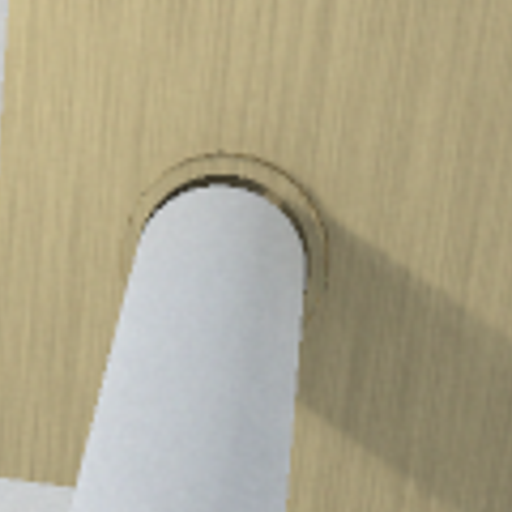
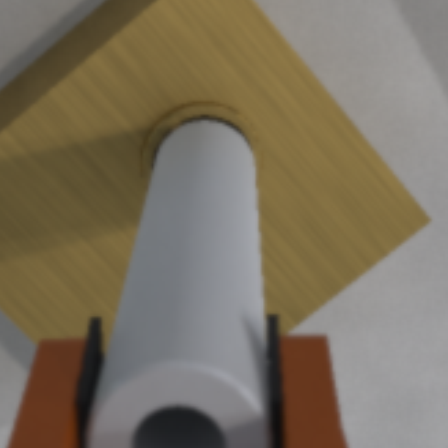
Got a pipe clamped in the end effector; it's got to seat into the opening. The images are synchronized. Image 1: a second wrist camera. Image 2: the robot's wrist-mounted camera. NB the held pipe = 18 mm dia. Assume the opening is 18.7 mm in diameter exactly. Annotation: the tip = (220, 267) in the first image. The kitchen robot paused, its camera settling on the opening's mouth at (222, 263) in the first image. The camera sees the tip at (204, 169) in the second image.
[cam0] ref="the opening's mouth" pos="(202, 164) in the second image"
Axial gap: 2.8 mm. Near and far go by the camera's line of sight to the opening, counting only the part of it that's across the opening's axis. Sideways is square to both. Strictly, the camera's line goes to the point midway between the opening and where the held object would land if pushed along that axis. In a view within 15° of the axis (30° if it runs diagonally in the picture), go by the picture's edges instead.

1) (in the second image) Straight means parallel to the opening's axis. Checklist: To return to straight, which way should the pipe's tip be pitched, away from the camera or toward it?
The tip should be pitched 10° toward the camera.
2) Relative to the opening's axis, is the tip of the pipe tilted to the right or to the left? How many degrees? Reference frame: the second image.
7° right
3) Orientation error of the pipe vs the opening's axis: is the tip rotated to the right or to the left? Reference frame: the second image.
right
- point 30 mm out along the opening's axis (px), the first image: (185, 323)
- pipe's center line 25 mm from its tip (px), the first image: (203, 369)
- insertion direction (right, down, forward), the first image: [0.14, -0.37, 0.92]
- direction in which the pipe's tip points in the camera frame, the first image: [0.09, -0.55, 0.83]
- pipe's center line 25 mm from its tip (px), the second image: (201, 203)
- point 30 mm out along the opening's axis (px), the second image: (231, 223)
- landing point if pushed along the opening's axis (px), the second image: (202, 164)
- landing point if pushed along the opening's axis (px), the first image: (223, 262)
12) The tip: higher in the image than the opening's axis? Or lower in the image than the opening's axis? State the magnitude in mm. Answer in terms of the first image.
0 mm
